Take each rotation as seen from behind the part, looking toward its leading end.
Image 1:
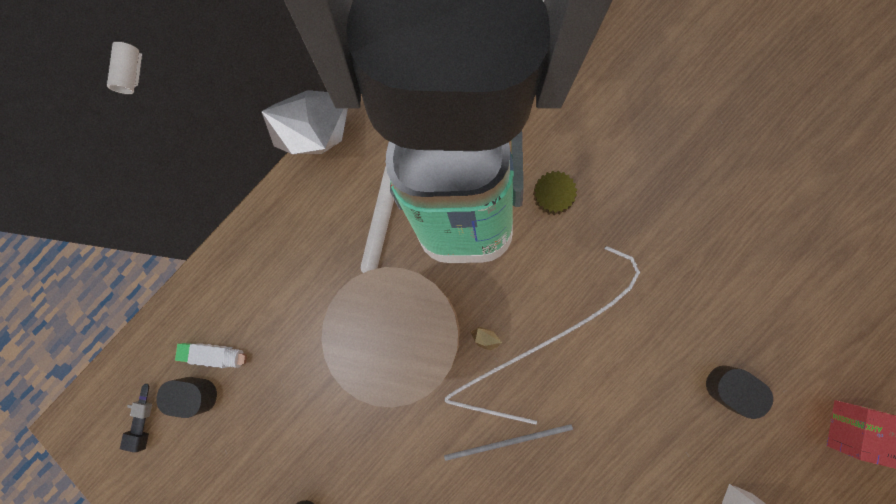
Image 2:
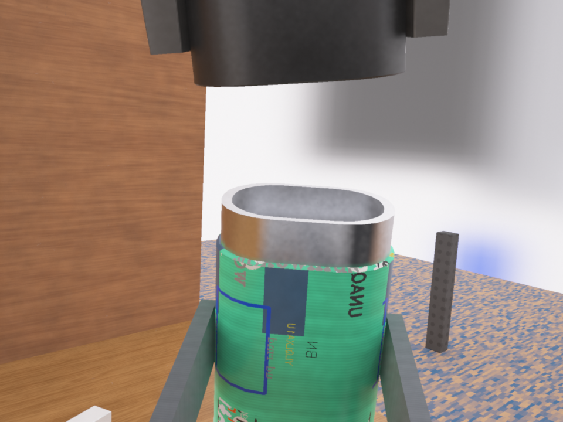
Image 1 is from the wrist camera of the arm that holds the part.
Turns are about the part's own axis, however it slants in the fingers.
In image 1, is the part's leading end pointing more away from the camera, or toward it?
Away
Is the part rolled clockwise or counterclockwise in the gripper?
Clockwise
